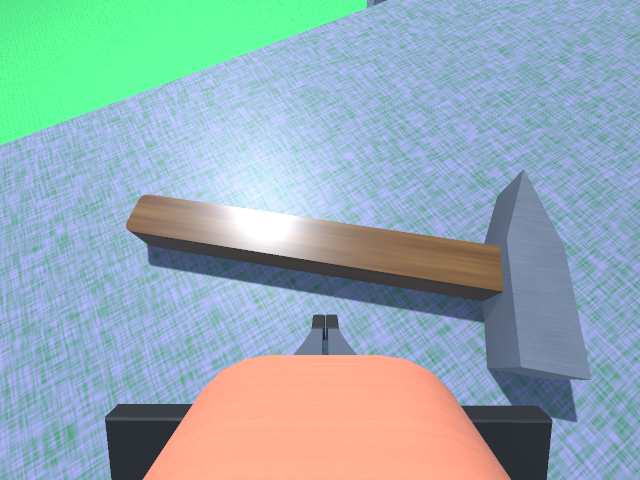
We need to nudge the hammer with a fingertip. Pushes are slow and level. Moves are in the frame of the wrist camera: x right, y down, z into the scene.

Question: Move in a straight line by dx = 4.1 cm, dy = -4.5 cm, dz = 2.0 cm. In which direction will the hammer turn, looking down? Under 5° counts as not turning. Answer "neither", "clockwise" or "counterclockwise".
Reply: clockwise

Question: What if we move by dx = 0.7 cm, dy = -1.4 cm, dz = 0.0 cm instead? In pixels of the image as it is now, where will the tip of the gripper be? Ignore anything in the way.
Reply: [336, 295]
